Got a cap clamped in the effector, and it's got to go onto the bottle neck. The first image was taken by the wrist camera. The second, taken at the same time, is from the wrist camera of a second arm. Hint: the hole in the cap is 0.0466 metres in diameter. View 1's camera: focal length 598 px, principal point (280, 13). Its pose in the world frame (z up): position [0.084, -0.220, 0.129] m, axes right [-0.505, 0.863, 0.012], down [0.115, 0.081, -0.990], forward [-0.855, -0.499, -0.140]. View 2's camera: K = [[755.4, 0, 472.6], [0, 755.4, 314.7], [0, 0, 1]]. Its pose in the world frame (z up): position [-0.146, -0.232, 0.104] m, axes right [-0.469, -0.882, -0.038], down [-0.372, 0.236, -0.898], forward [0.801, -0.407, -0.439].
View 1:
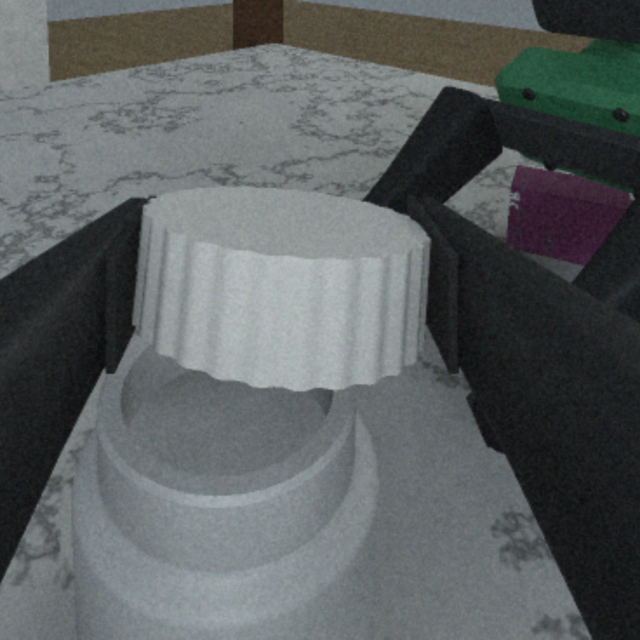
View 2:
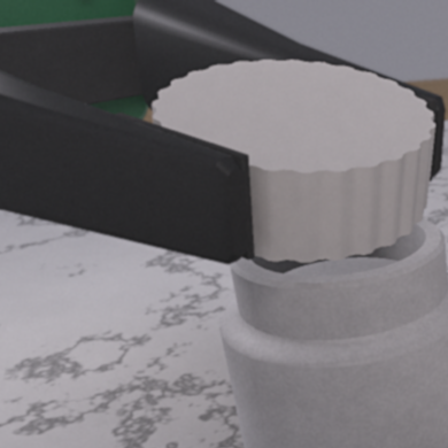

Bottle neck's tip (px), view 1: (228, 381)
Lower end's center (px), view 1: (277, 315)
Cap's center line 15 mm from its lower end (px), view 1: (285, 227)
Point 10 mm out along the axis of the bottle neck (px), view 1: (228, 330)
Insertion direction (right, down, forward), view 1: [-0.01, 0.99, 0.14]
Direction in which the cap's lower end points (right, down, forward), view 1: [-0.09, 0.99, -0.10]
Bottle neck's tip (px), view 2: (338, 241)
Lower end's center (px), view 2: (300, 191)
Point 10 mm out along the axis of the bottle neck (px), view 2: (333, 196)
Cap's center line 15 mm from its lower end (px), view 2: (299, 120)
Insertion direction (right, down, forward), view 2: [0.04, 0.90, 0.44]
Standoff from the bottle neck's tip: 0.0135 m
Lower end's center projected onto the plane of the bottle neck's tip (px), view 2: (309, 254)
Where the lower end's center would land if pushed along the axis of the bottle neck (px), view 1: (276, 384)

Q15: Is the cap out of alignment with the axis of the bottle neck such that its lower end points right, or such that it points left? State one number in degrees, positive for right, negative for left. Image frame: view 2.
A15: -6.8

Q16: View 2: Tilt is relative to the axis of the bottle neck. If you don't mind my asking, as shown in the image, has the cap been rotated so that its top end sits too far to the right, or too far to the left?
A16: Its top end sits 6.8° too far to the right.

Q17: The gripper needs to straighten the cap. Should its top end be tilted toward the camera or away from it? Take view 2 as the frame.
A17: away

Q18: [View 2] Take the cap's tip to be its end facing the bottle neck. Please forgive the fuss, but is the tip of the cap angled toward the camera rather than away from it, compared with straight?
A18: No

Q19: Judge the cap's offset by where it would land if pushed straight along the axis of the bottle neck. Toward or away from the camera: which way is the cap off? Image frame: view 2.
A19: Toward the camera

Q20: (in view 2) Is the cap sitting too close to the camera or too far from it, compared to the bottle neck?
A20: Too close
